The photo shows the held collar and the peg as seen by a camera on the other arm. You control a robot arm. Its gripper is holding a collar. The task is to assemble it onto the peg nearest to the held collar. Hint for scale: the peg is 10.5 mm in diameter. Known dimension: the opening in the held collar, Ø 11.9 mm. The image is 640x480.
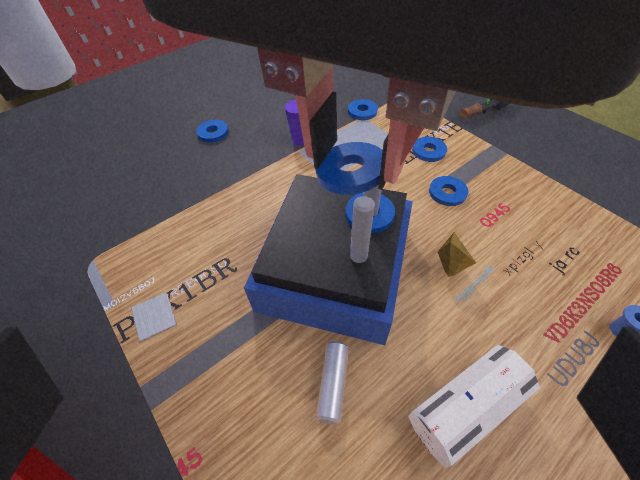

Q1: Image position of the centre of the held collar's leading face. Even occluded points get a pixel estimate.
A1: (351, 171)
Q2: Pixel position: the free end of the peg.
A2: (364, 201)
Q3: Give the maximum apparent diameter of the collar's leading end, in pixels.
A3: 71 px
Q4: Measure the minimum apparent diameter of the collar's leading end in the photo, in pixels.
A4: 43 px
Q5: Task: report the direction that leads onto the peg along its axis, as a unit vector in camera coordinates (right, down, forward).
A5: [0.03, 0.60, 0.80]
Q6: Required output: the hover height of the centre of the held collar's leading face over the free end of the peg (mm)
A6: 20 mm
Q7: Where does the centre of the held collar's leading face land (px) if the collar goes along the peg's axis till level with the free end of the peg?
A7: (350, 201)
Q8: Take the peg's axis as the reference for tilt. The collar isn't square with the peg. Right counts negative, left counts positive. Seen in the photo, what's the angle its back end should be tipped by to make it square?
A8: -8°
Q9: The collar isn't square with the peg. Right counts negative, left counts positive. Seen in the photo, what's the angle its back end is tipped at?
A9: 8°
